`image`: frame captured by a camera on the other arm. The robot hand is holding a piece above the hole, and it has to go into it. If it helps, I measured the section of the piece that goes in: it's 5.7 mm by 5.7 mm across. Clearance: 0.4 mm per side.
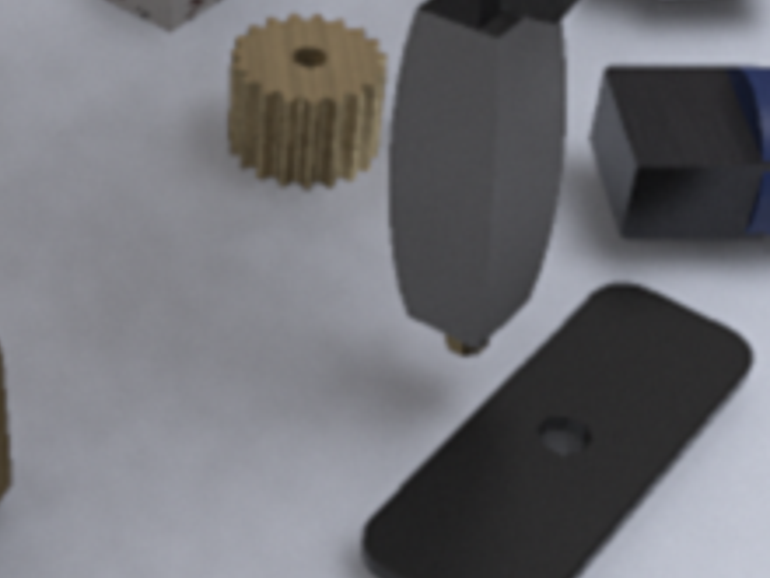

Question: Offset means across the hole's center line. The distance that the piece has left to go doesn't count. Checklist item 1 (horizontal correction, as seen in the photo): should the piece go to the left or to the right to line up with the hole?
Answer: Right
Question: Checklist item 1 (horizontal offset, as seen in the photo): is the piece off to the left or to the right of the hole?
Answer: Left
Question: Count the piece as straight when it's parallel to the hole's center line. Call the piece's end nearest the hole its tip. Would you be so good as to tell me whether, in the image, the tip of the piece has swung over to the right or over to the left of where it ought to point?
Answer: It has swung 5° over to the right.
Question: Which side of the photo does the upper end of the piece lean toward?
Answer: The left.
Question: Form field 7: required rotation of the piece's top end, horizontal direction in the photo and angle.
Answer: Right, 5°
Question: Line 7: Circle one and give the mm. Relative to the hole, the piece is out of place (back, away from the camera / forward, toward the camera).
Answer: Back, away from the camera, 8.9 mm
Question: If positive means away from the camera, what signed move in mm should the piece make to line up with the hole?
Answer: -8.9 mm
